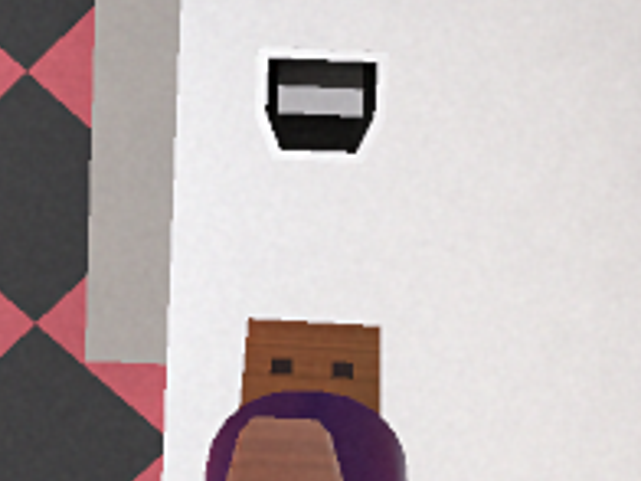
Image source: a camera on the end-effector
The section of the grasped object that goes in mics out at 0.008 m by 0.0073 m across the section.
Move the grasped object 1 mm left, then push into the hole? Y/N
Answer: No. That move goes the wrong way. Move the grasped object 1 mm right. Then push it straight in.
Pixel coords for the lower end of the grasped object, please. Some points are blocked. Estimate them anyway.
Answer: (311, 373)
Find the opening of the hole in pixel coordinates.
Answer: (320, 105)
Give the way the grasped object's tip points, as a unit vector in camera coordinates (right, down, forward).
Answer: [0.03, -0.28, 0.96]
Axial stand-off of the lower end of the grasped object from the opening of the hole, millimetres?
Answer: 39 mm
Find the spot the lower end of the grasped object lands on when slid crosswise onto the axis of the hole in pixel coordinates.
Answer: (326, 374)
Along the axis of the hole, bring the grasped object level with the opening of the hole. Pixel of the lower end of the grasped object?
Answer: (308, 105)
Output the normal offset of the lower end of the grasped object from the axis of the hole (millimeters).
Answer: 1
